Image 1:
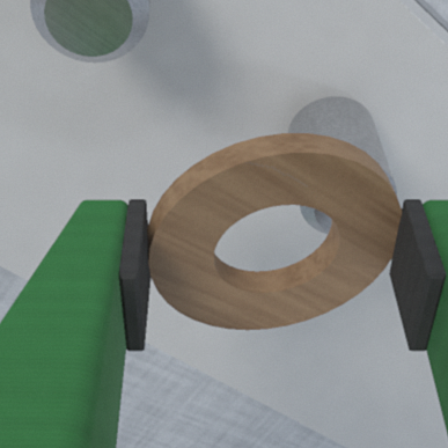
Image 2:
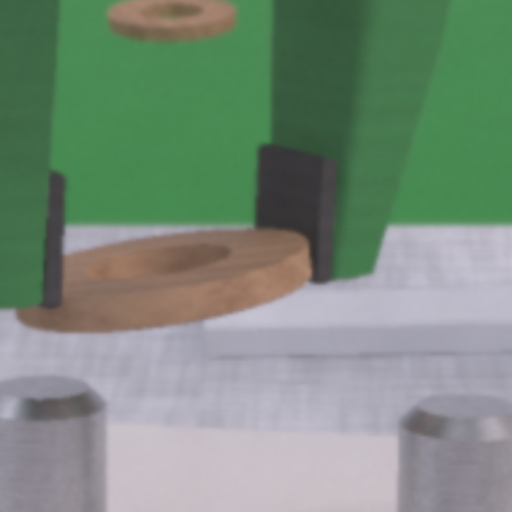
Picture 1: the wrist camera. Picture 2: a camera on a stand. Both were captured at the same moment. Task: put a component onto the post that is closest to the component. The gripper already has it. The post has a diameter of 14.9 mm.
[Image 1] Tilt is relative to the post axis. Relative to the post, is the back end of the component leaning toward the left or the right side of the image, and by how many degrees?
Toward the right side, 6 degrees

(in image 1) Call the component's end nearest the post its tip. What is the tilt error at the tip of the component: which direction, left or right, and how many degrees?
Left, 6°

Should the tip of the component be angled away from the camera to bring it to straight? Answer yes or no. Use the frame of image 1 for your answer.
yes

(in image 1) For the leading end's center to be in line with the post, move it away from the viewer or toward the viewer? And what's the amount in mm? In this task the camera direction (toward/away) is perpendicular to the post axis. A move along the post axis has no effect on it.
8.0 mm away
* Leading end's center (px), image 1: [271, 229]
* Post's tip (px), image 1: [350, 208]
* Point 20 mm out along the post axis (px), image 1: [375, 306]
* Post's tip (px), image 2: [41, 387]
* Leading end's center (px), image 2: [163, 295]
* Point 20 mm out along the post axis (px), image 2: [40, 214]
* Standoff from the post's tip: 10.2 mm
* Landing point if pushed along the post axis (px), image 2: [163, 381]
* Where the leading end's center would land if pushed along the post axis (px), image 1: [264, 183]

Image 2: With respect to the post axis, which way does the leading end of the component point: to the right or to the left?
Right

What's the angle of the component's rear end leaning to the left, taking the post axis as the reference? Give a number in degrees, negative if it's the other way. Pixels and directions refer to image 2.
8

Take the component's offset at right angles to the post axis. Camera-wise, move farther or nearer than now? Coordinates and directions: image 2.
Nearer

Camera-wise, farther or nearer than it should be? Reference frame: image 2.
Farther
